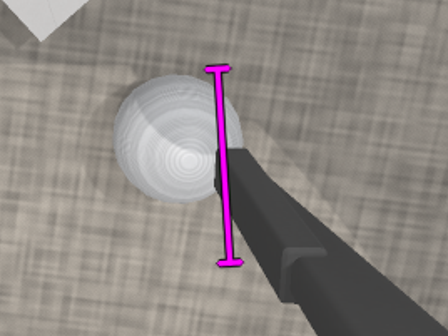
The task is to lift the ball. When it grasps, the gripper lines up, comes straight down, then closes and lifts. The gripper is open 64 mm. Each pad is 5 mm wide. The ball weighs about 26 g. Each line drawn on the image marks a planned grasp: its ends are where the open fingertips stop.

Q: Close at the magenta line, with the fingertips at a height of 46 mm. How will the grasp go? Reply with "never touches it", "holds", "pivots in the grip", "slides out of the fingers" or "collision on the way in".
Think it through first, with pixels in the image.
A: Open fingertips: (217, 68) and (230, 262)
Way in: clear.
Between the pads: nothing. They close 4 mm short of it.
Answer: never touches it
